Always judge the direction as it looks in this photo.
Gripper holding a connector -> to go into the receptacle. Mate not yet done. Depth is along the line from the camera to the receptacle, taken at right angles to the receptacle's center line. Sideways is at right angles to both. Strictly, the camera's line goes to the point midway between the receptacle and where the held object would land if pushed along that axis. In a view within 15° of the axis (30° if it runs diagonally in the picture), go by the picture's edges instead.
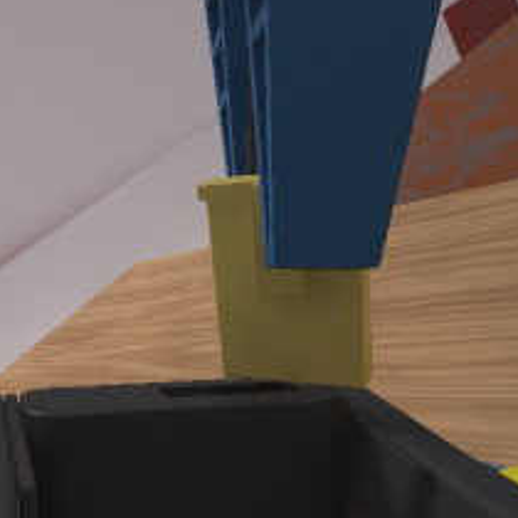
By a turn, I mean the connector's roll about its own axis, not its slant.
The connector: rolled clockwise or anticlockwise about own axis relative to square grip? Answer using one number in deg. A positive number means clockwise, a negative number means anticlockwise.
28

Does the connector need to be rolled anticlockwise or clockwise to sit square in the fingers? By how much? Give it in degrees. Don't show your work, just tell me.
anticlockwise, 28°
